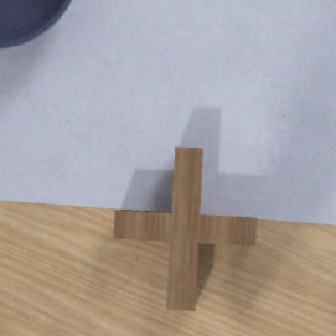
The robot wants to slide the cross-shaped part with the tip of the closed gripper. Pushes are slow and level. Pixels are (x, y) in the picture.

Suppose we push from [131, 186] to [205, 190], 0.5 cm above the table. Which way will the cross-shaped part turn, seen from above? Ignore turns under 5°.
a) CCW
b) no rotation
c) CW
c

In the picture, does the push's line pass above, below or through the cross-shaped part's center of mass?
Above it

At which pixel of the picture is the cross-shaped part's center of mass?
[185, 227]

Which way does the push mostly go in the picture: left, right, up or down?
right
